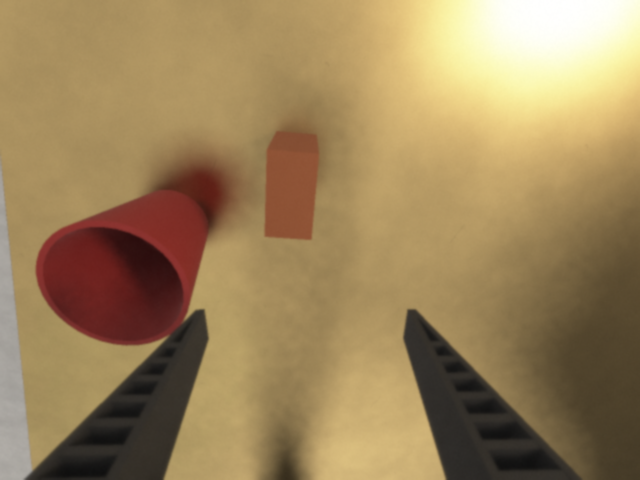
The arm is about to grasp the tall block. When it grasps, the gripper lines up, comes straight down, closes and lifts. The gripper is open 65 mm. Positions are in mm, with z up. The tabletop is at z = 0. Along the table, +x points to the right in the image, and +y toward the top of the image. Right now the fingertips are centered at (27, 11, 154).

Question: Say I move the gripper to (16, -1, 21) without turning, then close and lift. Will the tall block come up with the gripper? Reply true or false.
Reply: true
